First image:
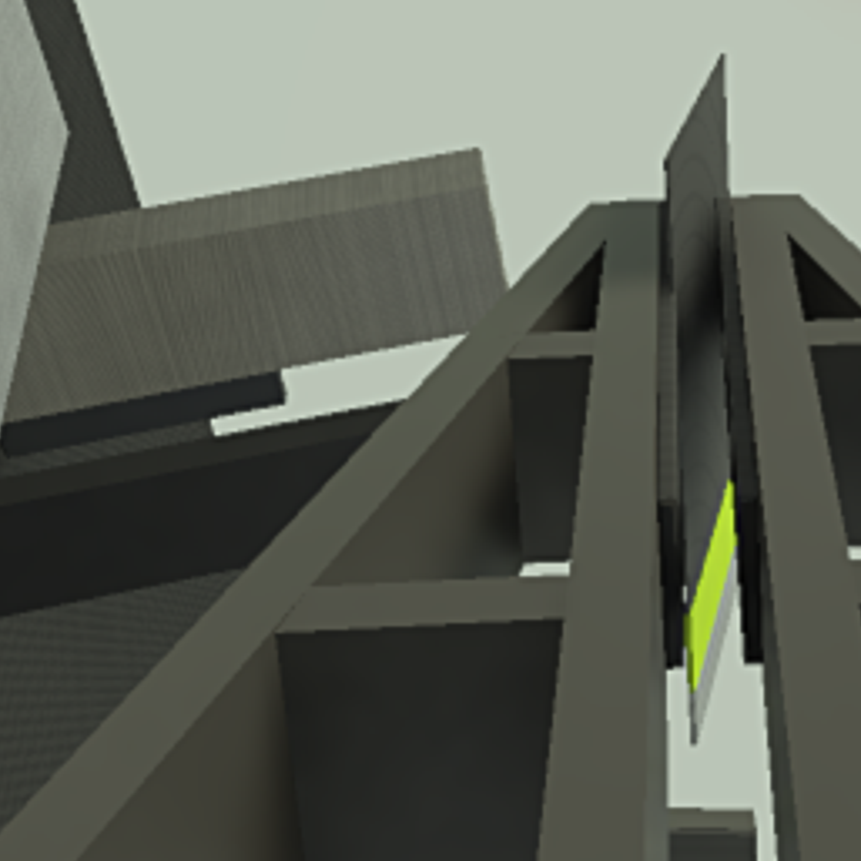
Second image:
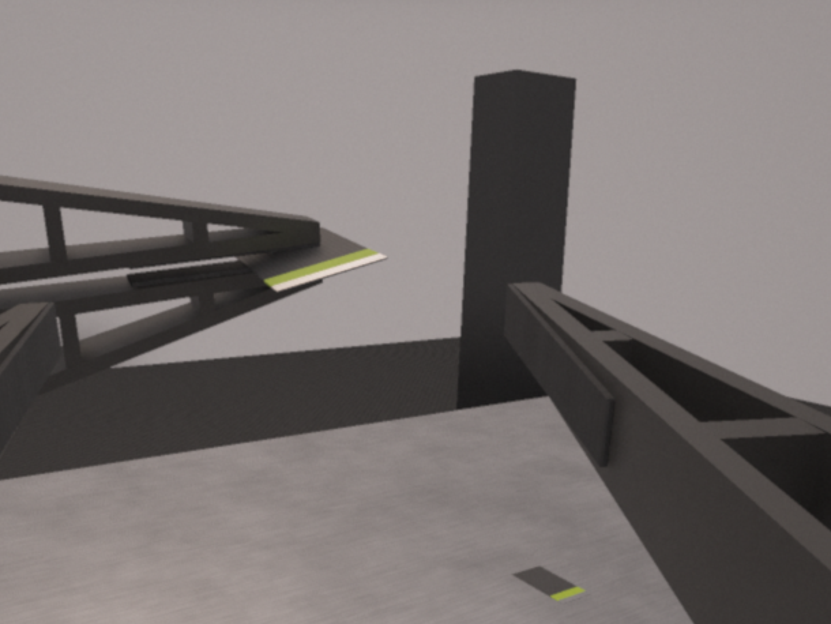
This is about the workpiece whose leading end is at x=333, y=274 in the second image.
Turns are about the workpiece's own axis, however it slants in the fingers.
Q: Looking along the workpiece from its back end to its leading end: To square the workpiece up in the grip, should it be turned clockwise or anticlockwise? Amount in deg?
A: anticlockwise, 10 degrees
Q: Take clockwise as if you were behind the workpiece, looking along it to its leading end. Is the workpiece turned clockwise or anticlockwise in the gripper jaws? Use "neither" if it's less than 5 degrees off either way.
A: clockwise
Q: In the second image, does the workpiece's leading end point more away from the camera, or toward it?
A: toward
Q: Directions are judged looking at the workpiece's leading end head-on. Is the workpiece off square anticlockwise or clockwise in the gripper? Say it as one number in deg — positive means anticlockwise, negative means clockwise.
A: 10
